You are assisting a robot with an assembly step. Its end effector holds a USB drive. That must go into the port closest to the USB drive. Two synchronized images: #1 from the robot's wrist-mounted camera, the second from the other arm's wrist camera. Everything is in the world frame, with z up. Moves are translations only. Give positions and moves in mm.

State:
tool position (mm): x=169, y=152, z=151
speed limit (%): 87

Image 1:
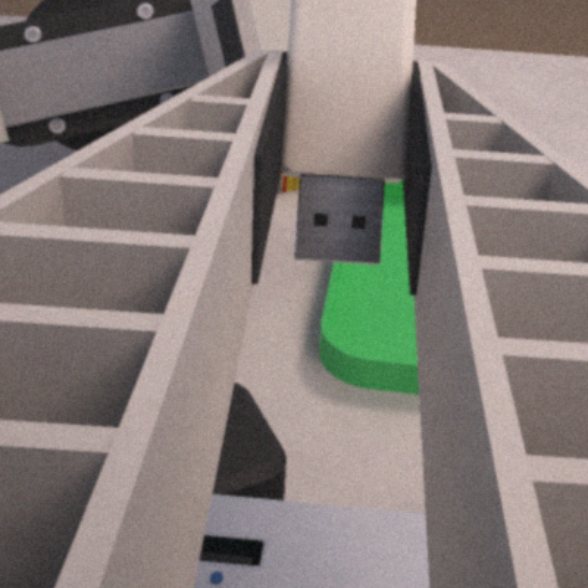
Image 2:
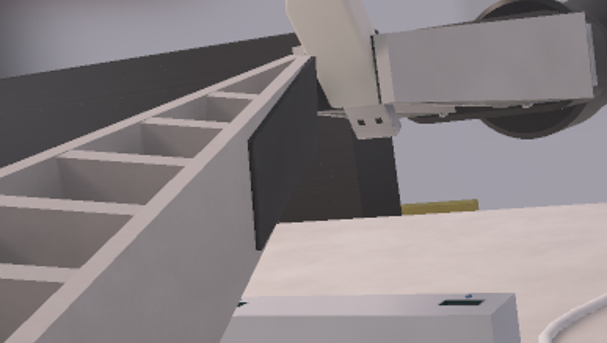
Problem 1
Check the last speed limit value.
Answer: 87%

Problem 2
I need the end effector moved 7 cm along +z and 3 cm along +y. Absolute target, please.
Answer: x=169, y=182, z=221
